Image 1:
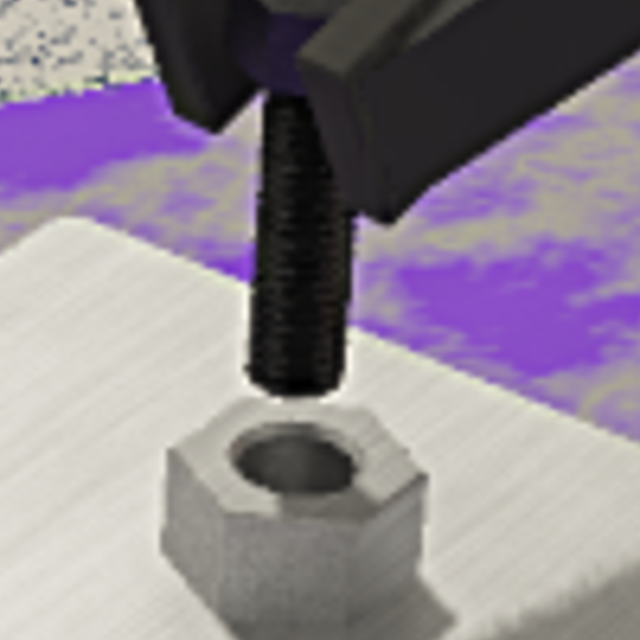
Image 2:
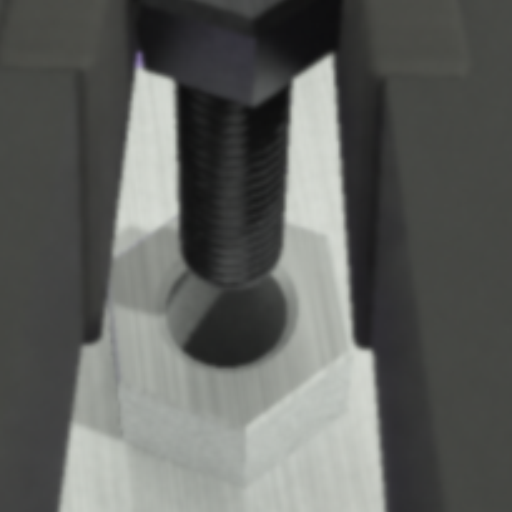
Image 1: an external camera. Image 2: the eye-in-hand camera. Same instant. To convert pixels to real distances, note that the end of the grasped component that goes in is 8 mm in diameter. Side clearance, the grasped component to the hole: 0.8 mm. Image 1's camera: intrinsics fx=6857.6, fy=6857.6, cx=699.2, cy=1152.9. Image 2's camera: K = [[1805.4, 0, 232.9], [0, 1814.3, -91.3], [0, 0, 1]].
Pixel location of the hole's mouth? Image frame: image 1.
(297, 458)

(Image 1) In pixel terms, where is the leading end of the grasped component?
(294, 376)

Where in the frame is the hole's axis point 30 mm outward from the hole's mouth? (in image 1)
(323, 125)

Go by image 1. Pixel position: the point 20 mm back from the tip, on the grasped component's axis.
(311, 152)

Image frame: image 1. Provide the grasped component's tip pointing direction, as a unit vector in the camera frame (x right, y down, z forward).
[-0.10, 0.79, 0.60]

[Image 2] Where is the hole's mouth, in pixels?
(226, 306)

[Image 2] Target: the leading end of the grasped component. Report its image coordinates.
(231, 245)

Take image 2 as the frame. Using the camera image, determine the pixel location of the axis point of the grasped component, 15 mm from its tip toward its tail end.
(233, 131)

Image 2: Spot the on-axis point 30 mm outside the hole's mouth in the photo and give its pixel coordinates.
(228, 78)

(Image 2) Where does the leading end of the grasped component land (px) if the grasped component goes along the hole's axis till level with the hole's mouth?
(230, 296)

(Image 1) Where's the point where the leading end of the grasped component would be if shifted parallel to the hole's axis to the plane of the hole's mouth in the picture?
(288, 460)

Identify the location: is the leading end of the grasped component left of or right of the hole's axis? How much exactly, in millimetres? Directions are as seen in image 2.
0.3 mm right

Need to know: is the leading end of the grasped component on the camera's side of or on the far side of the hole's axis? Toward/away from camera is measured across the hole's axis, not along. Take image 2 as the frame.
far side

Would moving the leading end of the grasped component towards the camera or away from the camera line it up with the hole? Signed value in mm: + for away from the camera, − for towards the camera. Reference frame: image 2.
-0.8
